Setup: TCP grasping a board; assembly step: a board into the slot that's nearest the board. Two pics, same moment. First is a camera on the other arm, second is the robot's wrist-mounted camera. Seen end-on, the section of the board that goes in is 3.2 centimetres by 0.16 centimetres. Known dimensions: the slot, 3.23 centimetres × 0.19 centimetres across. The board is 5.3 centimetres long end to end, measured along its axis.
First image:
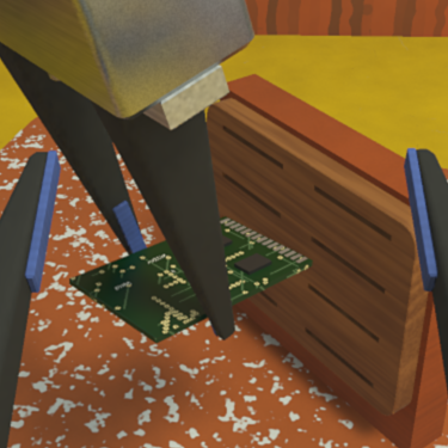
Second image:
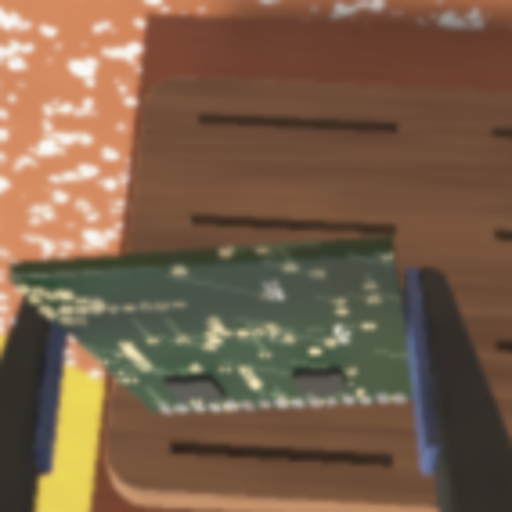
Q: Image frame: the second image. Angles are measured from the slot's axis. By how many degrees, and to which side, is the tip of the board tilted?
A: 8° to the right
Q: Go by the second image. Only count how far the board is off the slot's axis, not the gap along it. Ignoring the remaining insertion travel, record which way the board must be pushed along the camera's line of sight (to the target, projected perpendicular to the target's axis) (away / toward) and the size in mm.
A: Away, 3.0 mm
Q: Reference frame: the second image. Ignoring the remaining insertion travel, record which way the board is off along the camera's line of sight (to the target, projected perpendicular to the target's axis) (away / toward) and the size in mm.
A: Toward, 3.0 mm
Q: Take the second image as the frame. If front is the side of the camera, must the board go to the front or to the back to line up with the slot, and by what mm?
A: To the back, 3.0 mm.
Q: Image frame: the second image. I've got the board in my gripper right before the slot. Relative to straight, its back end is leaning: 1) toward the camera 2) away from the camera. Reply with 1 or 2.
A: 1
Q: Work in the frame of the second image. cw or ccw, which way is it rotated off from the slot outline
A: ccw
